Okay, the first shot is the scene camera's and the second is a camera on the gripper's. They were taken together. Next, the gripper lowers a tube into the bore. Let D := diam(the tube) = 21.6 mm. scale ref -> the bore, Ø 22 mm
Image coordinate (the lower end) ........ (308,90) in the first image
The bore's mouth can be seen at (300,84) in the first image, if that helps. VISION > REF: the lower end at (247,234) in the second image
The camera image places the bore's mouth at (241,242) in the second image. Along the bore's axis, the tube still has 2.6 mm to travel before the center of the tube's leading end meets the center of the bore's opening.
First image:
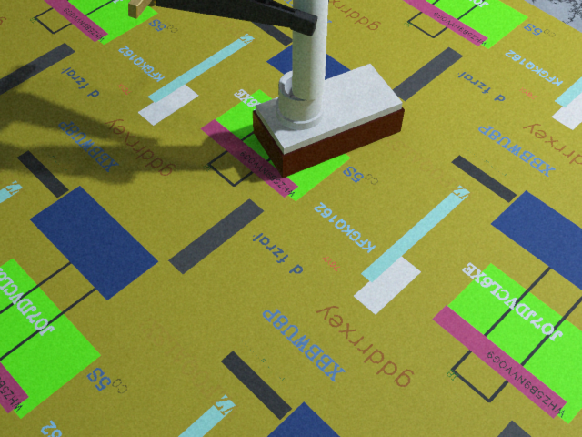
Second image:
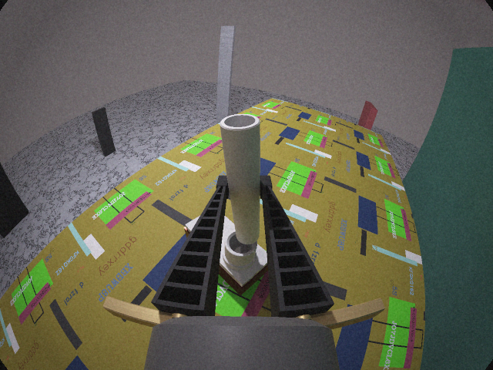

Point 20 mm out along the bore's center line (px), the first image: (301,62)
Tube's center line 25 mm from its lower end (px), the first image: (308,58)
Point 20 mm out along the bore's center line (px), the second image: (242,229)
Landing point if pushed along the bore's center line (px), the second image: (247,236)
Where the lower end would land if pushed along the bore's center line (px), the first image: (308,92)
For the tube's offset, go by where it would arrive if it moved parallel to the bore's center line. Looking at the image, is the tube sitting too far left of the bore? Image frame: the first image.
No
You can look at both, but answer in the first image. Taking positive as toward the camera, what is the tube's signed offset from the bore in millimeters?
+7.6 mm
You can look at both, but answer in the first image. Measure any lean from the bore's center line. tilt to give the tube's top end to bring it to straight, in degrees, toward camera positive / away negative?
+8°
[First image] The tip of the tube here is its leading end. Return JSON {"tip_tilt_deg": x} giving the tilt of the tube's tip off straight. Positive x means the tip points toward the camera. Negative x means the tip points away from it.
{"tip_tilt_deg": 8}
